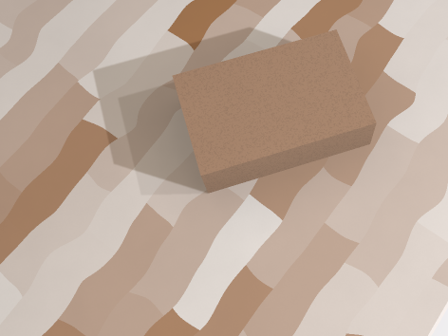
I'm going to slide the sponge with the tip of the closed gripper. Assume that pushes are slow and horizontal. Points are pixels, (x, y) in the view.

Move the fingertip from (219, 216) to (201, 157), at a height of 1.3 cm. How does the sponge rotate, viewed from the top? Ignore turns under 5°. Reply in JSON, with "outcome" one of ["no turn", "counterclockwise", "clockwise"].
{"outcome": "clockwise"}
